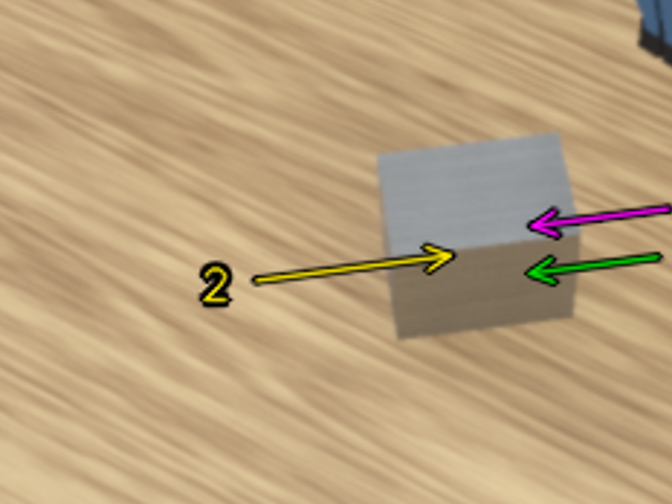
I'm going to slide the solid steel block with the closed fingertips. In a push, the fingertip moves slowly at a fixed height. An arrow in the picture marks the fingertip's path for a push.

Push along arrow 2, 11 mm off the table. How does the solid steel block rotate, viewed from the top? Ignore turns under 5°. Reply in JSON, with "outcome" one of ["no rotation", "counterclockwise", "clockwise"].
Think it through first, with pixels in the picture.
The push goes from (256, 280) to (450, 255).
In the picture, it goes mostly right.
The center of mass is at (476, 237). Projected to the push's height, it's at (476, 253).
The push's line passes through the center of mass.
Pushing right, through the center of mass, slides it with almost no turn.
Answer: {"outcome": "no rotation"}
